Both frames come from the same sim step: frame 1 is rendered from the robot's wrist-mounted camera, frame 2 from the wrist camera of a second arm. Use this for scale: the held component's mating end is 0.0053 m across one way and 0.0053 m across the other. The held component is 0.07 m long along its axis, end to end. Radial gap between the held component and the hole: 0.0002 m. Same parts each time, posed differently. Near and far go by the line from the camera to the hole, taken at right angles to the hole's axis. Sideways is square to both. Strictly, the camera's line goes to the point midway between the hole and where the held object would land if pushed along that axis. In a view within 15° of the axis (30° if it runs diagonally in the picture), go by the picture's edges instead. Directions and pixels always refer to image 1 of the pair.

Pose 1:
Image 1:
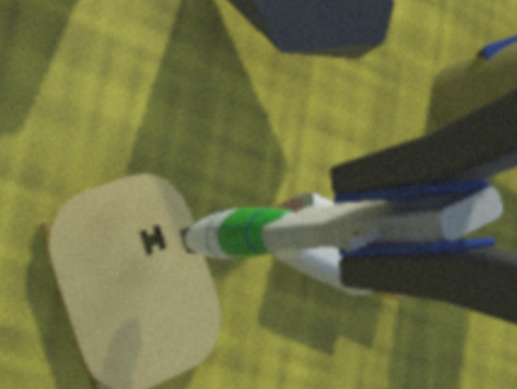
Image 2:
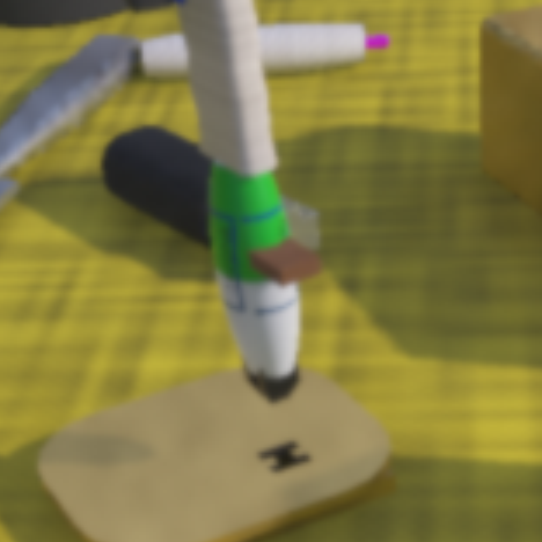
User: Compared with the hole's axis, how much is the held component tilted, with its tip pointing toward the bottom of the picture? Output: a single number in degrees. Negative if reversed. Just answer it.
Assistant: -2

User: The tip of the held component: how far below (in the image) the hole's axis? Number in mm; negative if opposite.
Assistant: 0.8
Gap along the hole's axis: 10.5 mm

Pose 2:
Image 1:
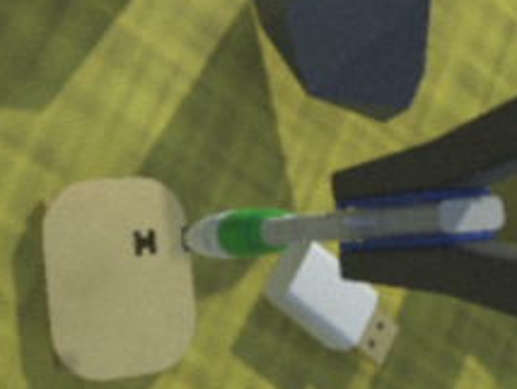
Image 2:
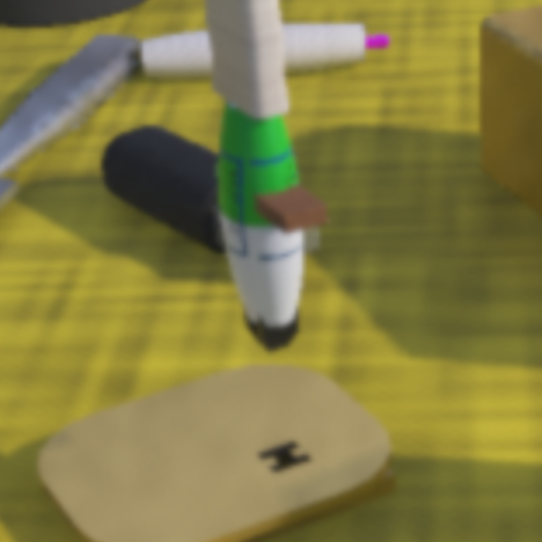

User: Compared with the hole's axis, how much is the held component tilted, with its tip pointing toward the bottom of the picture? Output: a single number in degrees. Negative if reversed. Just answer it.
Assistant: 0

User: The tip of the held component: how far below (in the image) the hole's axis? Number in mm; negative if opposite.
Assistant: 0.0
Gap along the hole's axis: 17.3 mm

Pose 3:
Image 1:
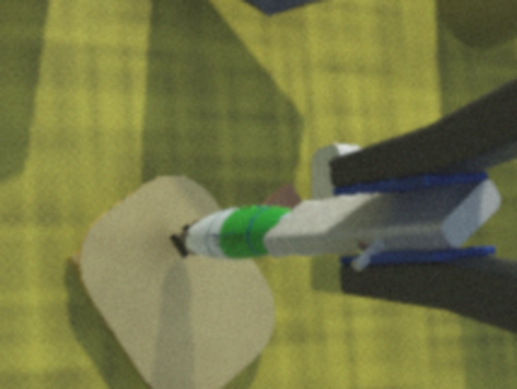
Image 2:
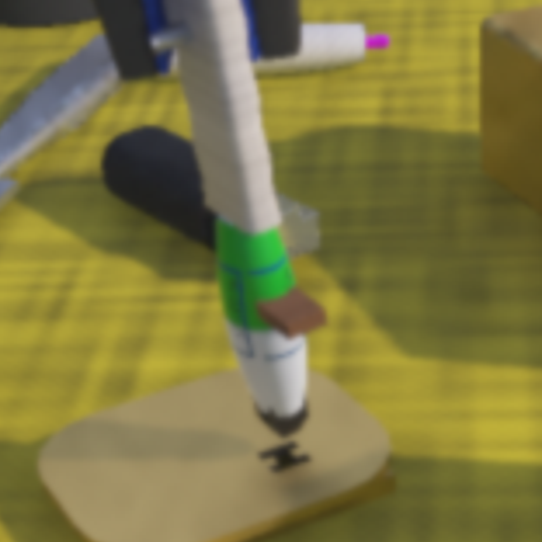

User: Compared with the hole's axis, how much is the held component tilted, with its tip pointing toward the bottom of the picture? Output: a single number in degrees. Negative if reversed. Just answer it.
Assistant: -5

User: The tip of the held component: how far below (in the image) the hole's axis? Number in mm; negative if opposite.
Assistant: -0.6

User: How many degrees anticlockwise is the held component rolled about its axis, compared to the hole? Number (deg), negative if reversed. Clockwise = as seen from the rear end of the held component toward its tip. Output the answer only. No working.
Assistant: 3

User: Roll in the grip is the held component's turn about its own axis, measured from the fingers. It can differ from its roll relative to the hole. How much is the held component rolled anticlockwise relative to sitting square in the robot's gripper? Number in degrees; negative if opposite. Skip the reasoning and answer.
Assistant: 31
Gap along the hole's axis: 3.2 mm

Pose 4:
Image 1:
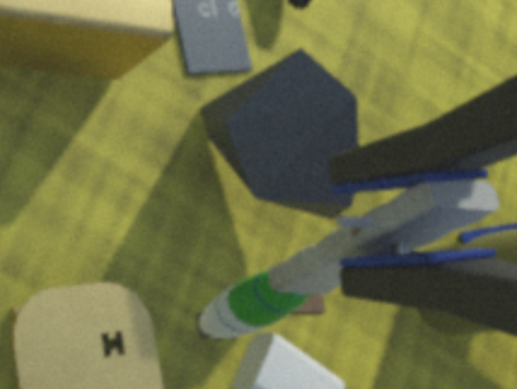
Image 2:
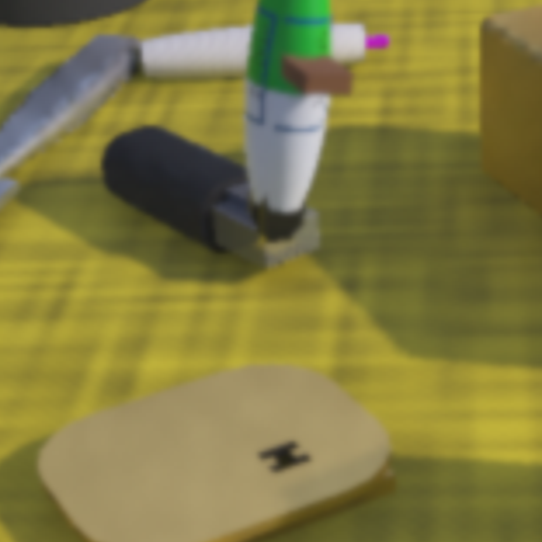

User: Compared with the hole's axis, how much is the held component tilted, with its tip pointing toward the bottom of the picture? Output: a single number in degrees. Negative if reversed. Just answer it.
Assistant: 11
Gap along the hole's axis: 33.9 mm

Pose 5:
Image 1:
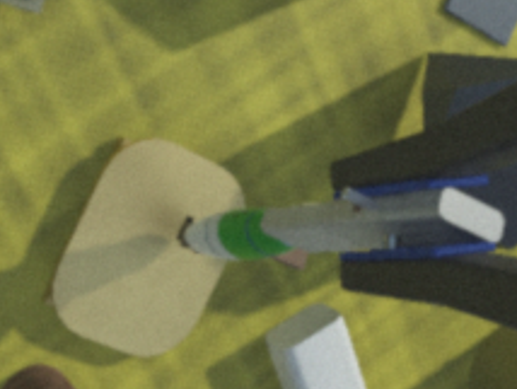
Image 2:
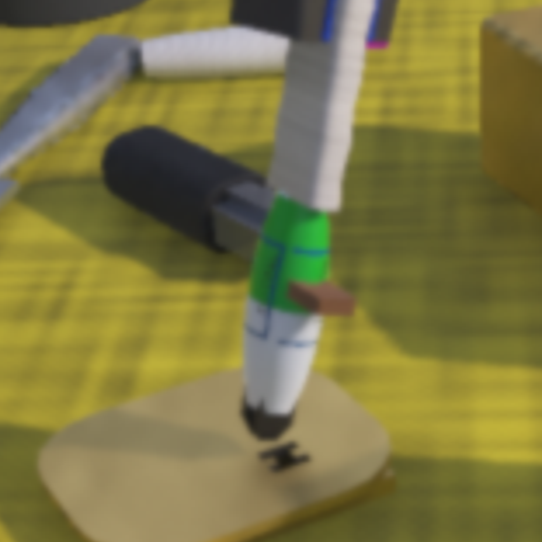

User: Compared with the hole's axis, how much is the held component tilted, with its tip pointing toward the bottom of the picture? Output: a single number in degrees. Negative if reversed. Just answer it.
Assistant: 17

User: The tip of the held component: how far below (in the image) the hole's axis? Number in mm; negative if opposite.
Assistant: 1.9
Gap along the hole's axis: 2.7 mm

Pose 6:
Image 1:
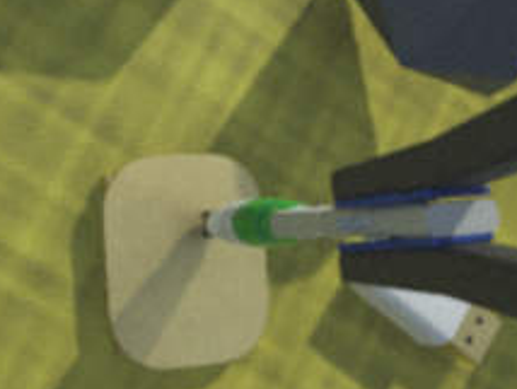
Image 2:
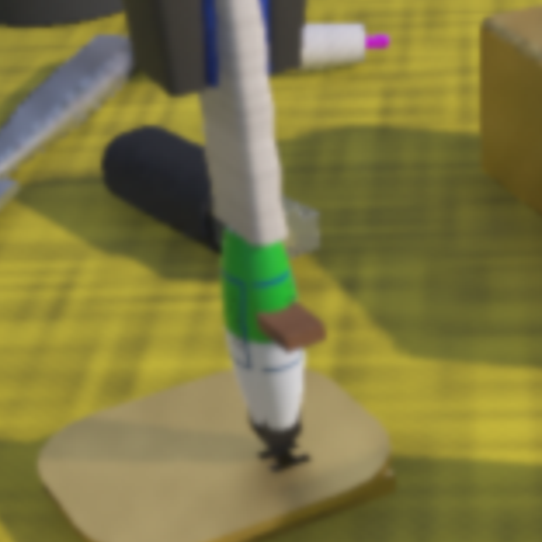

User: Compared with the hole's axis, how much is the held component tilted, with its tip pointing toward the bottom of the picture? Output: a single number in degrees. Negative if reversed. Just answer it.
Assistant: -2

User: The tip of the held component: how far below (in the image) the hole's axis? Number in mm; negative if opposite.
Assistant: 0.0

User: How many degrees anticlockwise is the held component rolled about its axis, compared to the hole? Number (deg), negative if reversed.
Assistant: 1

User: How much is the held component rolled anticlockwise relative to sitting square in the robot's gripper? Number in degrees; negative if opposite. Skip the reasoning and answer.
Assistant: 0
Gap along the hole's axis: 1.1 mm
